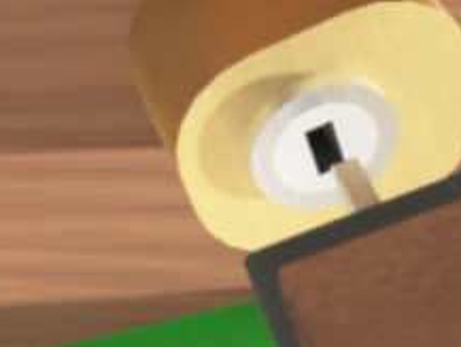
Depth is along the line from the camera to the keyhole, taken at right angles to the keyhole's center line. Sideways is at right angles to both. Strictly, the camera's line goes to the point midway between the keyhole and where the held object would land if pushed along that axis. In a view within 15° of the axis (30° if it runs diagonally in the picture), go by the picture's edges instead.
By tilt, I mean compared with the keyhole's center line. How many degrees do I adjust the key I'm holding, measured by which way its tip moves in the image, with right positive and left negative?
-3°
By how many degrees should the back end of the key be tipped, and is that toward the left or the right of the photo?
3°, toward the right.
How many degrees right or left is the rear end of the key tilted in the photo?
3° left.
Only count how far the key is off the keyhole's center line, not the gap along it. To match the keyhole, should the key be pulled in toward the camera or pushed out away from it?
Pushed out
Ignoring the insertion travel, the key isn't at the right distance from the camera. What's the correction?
Move it farther from the camera.
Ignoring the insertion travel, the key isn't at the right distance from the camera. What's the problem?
It's too close to the camera.
